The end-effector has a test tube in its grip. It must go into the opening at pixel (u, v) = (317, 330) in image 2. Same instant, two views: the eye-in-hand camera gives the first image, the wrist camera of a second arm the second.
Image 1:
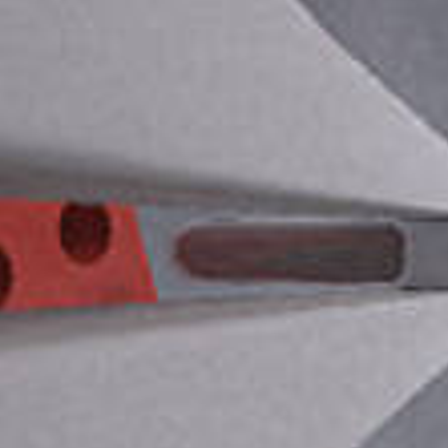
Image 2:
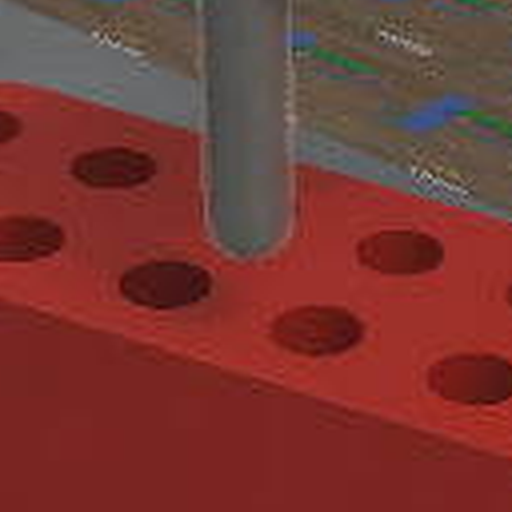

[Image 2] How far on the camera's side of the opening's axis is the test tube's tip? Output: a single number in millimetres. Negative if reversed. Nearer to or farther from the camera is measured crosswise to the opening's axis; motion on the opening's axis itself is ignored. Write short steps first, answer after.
Image 2: tip at (250, 257), opening at (317, 330)
Image 1: tip at (177, 251), opening at (85, 229)
Let g be the gap along the axis, d the offset away from image 2's camera, and s the offset to the right in image 2
s ≈ -6.5 mm
In image 2 it looks 7.2 mm out along the axis: 0.84 g + 0.55 d + 0.01 s = 7.2
In image 1 it looks 11.3 mm out along the axis: 0.72 g - 0.46 d - 0.52 s = 11.3
Solving: g = 9.8 mm, d = -1.8 mm
So: 1.8

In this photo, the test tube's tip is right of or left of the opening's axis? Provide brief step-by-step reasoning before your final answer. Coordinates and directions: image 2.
Tip at (250, 257), opening at (317, 330)
Gap along the axis ≈ 9.8 mm
Pushed straight in, it lands at (251, 340)
Its miss has a component of 65.8 px left
Scale that way ≈ 10.09 px/mm
Offset = 65.8 / 10.09 = 6.5 mm
So: left

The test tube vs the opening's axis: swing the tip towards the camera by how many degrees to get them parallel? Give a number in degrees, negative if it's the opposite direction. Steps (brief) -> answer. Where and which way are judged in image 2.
If it were straight, the test tube would be seen about 58° from end-on
It's seen about 59° from end-on
Its back end leans 59 - 58 = 1° farther from the camera, so its tip points closer to the camera
So: -1
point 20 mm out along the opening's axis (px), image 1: (208, 228)
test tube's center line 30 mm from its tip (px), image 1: (370, 253)
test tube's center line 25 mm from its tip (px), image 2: (245, 28)
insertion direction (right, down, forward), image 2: [-0.10, 0.83, 0.54]
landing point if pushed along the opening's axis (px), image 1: (119, 251)

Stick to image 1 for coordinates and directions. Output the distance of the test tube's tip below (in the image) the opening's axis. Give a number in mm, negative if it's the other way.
3.0

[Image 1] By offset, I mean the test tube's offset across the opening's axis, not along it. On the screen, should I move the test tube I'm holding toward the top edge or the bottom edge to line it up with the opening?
top
